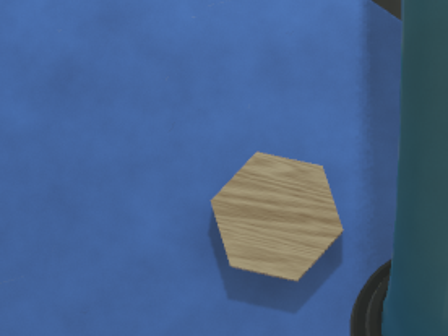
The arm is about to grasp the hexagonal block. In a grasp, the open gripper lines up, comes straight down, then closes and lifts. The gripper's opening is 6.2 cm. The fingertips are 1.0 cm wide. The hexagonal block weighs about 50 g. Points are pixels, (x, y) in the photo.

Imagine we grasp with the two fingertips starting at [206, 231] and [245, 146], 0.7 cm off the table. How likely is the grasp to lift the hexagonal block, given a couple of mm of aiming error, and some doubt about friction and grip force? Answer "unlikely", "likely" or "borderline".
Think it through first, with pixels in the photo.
Way in: clear.
The fingers overlap it by 0.9 cm from their tips.
They only catch its edge, so the first finger pushes it aside.
Answer: unlikely
